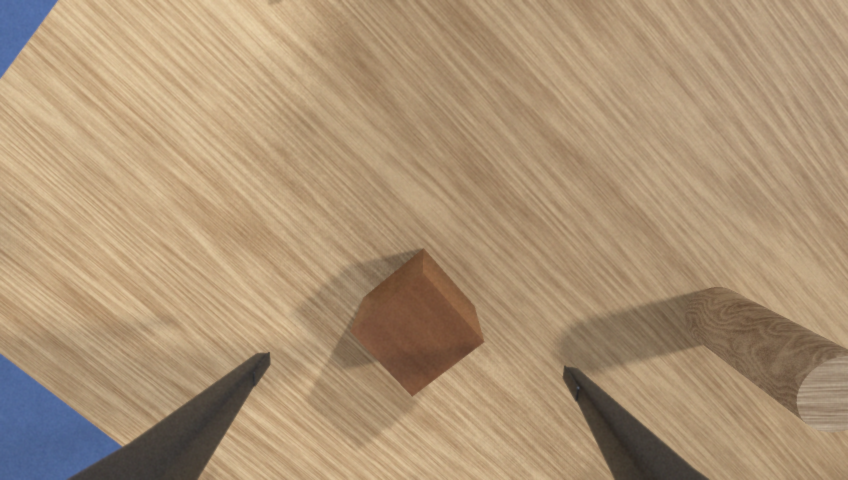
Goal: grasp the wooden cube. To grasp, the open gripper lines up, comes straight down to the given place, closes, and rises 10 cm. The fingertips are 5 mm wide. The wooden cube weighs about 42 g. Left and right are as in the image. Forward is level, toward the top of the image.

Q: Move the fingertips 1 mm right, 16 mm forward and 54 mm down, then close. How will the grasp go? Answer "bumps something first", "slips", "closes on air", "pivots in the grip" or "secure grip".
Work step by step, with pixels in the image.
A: Open fingertips: (310, 270) and (534, 280)
Their height above the table: 21 mm
Way in: clear.
The fingers overlap it by 20 mm from their tips.
They meet a corner or a slope.
That's too steep for friction to hold.
Answer: slips
